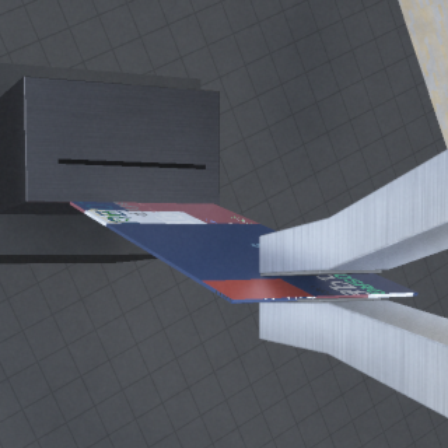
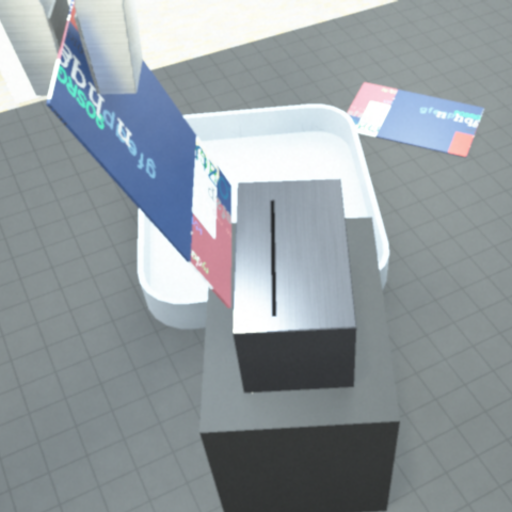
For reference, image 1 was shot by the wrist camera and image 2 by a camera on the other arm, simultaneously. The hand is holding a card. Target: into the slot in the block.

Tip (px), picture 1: (144, 204)
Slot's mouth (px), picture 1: (134, 164)
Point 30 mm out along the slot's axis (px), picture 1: (181, 146)
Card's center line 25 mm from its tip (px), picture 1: (186, 224)
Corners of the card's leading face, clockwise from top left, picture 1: (73, 201), (210, 203), (209, 206), (73, 204)
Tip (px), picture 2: (230, 243)
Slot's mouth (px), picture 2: (273, 254)
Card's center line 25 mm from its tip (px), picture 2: (192, 195)
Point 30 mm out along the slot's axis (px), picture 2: (266, 188)
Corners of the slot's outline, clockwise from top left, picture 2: (270, 201), (274, 201), (276, 315), (271, 315)
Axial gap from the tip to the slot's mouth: 6.5 mm
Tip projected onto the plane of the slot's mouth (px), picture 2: (232, 256)
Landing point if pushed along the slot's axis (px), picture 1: (135, 206)

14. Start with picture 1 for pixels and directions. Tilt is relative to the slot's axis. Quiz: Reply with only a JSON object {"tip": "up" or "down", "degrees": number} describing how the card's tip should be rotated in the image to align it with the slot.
{"tip": "down", "degrees": 21}

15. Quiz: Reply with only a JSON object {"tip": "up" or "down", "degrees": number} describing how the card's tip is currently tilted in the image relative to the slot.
{"tip": "up", "degrees": 21}

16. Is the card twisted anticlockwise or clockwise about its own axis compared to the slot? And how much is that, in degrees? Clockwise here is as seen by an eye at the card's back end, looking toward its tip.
0 deg

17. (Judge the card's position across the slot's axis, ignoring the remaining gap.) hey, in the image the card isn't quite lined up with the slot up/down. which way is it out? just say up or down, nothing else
down

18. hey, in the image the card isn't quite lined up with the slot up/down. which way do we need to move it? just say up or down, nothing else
up

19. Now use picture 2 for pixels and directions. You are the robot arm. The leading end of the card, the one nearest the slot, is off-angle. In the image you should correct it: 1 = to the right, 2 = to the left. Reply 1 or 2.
2

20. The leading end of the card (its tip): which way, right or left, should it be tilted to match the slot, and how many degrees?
Left, 21°
